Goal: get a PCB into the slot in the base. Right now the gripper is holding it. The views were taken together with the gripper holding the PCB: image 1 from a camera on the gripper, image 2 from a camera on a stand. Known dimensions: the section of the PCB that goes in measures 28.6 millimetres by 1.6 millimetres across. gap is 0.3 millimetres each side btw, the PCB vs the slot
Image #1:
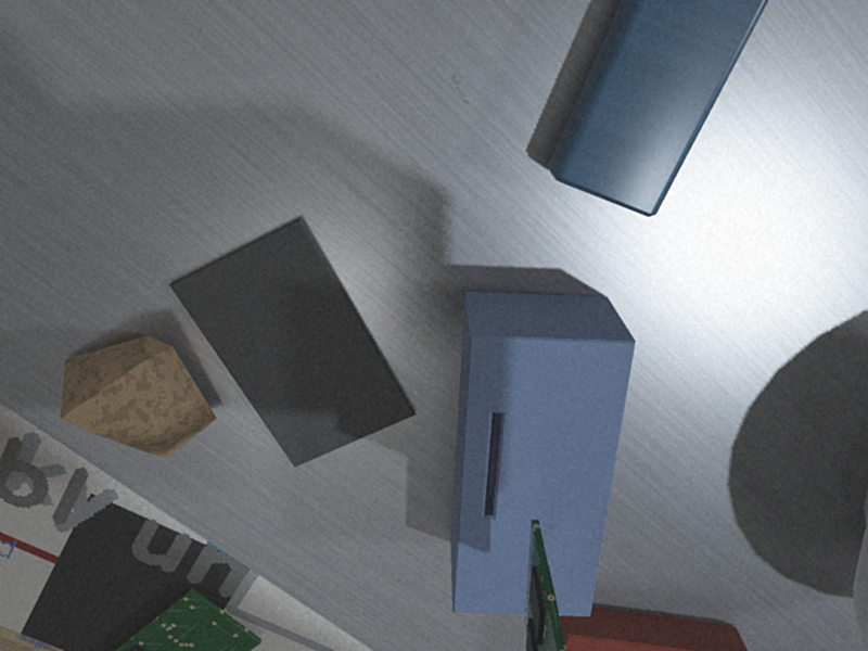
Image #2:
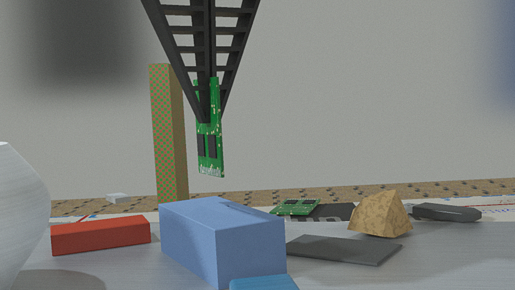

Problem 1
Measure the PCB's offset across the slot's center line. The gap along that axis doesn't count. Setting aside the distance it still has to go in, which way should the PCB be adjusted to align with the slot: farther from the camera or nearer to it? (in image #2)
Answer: Nearer
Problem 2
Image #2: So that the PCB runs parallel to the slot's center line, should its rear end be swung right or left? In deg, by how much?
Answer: 0°
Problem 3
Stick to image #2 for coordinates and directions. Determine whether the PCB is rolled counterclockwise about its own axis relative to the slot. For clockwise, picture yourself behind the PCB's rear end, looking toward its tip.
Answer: yes
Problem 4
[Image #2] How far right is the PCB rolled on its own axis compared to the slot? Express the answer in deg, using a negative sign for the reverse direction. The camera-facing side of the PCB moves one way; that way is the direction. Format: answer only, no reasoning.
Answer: 2
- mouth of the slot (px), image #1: (492, 467)
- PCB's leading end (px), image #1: (531, 570)
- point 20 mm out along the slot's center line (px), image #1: (500, 522)
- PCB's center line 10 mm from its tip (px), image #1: (537, 604)
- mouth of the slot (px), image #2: (239, 209)
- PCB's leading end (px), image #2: (211, 175)
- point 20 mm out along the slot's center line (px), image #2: (237, 171)
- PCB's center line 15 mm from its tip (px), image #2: (209, 147)
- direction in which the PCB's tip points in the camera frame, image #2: [0.05, 0.99, 0.09]
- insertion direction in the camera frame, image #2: [0.05, 0.99, 0.09]
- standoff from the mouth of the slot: 18 mm
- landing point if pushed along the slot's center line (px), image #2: (213, 207)
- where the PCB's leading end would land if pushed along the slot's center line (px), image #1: (522, 519)
